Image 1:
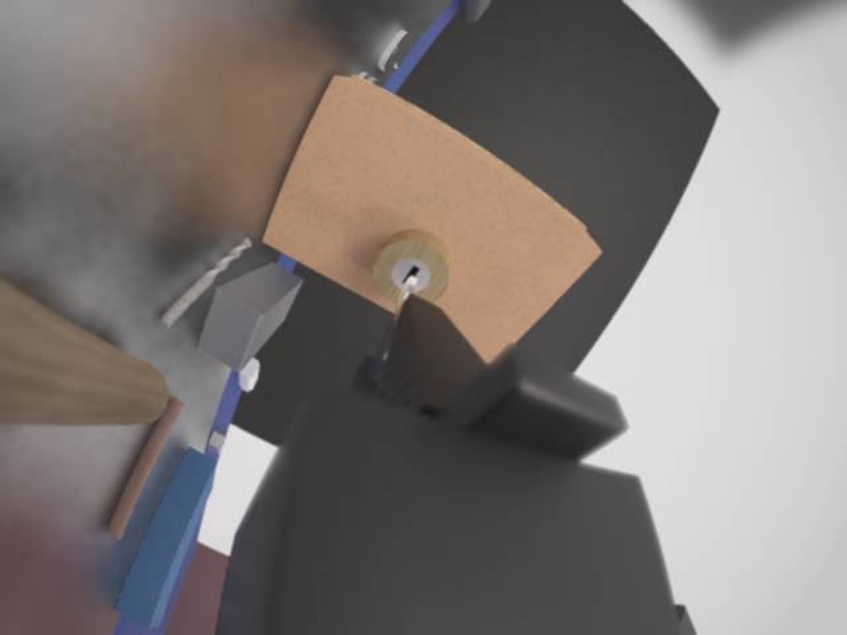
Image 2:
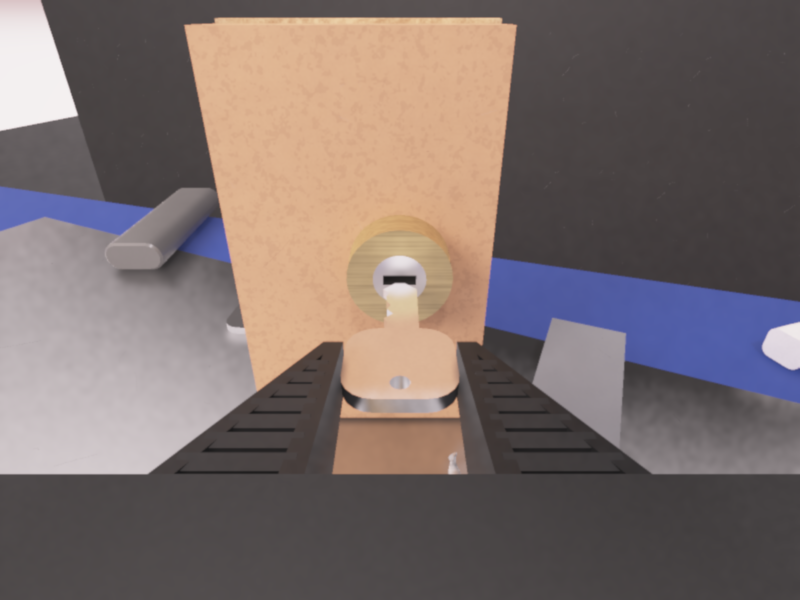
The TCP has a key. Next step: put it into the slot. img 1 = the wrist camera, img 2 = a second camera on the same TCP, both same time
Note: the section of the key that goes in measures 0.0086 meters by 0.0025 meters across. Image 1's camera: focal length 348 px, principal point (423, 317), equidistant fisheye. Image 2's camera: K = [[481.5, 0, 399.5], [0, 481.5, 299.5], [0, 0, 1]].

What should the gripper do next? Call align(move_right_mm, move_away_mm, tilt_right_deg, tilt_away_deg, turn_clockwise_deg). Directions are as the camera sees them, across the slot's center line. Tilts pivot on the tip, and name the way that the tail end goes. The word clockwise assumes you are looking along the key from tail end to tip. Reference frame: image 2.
align(-0.1, 0.1, 0, 0, 0)
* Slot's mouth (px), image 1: (410, 275)
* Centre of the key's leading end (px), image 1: (409, 282)
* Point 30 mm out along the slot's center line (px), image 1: (399, 323)
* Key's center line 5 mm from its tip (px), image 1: (408, 289)
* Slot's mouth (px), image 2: (399, 280)
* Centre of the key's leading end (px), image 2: (399, 287)
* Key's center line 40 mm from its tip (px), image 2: (399, 388)
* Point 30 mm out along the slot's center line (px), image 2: (399, 344)
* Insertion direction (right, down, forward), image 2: [0.00, -0.51, 0.86]
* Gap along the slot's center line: 4 mm
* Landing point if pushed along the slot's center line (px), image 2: (399, 279)
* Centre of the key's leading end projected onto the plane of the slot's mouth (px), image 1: (411, 276)
